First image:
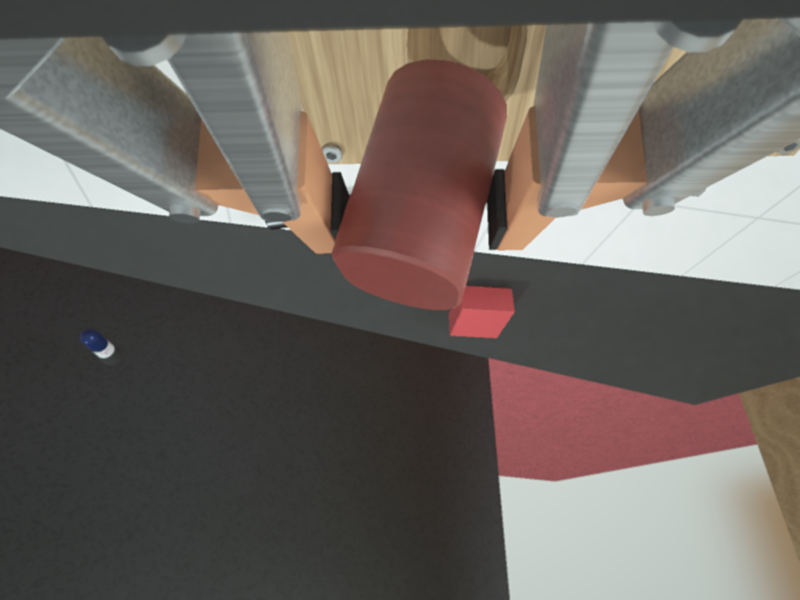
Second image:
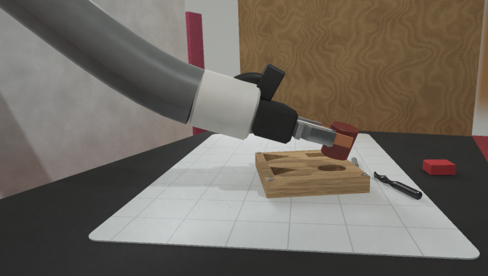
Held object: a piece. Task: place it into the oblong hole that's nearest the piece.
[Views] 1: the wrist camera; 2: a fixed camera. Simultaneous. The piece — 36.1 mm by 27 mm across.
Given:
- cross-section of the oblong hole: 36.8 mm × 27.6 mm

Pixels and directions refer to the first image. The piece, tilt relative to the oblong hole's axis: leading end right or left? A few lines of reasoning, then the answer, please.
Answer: Leading end at (446, 116)
30 mm back along its center line: (412, 235)
If it were straight, that would be at (452, 219)
The difference has a component of 43.4 px left
At about 4.88 px/mm, that's 43.4 / 4.88 = 8.9 mm
Its back end leans asin(8.9 / 30) = 17° that way, so its leading end points right
Answer: Right
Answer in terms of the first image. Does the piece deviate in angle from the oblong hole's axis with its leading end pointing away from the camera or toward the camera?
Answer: Toward
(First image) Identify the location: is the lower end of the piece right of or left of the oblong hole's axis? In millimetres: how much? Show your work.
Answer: Leading end at (446, 116), oblong hole at (462, 60)
Gap along the axis ≈ 19.5 mm
Pushed straight in, it lands at (443, 62)
Its miss has a component of 19.7 px left
Scale that way ≈ 4.07 px/mm
Offset = 19.7 / 4.07 = 4.8 mm
Answer: Left, 4.8 mm
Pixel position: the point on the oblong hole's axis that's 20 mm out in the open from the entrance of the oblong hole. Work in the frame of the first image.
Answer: (467, 115)
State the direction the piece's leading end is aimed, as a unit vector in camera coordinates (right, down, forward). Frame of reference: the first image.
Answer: [0.26, -0.94, 0.23]
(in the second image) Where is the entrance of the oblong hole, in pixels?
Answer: (332, 167)
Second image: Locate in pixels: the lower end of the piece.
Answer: (333, 154)
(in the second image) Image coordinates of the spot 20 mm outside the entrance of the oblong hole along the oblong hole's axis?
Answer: (332, 153)
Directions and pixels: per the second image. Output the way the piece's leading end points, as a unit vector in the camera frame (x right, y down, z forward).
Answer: [-0.24, 0.87, 0.43]
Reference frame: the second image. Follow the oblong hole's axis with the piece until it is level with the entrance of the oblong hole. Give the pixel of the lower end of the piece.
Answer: (333, 168)
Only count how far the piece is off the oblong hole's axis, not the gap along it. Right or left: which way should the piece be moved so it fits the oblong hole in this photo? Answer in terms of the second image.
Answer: left
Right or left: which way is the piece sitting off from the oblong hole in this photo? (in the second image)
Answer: right
